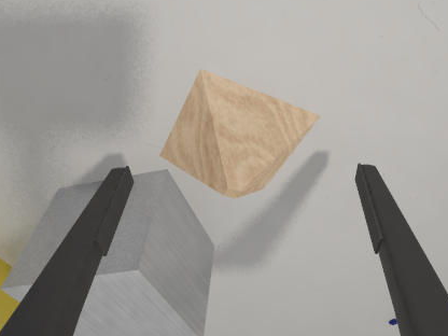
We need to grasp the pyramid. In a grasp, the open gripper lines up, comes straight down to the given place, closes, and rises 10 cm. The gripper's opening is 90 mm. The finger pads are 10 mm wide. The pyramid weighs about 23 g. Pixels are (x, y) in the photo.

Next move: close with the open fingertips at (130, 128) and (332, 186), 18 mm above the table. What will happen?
It slips out of the fingers as they lift.
